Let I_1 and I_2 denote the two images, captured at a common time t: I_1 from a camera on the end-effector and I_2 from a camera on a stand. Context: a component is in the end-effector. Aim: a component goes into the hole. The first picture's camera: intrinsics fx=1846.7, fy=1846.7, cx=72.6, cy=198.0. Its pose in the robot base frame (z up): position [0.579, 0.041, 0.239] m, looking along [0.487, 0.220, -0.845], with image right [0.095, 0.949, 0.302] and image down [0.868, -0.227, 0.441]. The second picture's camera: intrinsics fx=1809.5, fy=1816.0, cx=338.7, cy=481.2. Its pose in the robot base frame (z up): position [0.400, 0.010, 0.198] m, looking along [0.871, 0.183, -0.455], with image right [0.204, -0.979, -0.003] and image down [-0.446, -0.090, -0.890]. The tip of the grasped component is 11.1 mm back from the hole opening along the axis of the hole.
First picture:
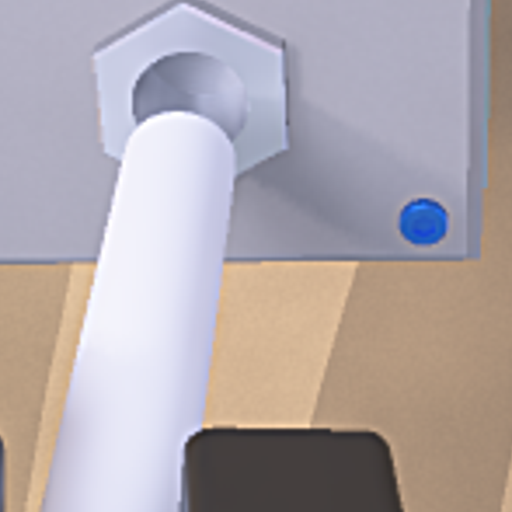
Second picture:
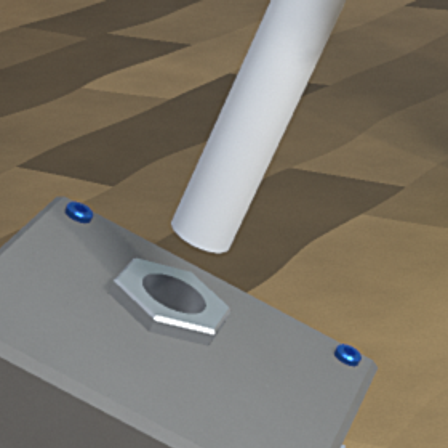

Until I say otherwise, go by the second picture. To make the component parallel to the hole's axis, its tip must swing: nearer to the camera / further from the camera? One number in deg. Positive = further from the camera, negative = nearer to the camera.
0
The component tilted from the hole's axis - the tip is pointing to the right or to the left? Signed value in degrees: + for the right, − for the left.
0
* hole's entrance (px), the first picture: x=189, y=105
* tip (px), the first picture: x=179, y=161
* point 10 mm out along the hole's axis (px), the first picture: x=180, y=156
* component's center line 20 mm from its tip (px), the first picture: x=157, y=286
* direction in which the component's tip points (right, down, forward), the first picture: [0.14, -0.50, 0.85]
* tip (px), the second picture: x=200, y=234
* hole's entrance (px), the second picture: x=174, y=293
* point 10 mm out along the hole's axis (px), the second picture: x=198, y=240
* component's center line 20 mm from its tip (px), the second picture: x=252, y=121
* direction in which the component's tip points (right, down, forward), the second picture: [-0.42, 0.77, 0.48]
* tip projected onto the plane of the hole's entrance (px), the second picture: x=173, y=293
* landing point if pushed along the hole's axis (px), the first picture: x=190, y=103
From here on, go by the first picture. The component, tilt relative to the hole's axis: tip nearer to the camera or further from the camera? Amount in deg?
0°
